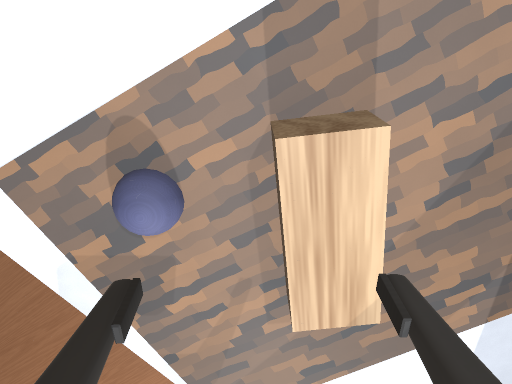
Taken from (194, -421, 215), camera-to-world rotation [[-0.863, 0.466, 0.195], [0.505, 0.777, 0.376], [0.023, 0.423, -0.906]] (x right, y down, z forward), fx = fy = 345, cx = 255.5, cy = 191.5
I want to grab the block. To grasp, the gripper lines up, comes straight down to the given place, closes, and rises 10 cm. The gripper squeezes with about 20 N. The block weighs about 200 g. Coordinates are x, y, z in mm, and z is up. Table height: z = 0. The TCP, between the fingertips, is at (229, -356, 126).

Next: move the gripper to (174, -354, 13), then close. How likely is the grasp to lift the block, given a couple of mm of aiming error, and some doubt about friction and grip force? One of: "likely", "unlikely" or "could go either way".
unlikely

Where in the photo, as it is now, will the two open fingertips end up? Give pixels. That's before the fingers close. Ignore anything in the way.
(270, 120) and (398, 119)

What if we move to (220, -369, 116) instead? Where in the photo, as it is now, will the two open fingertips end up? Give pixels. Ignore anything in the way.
(148, 225) and (377, 222)

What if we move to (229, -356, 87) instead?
(167, 223) and (345, 221)
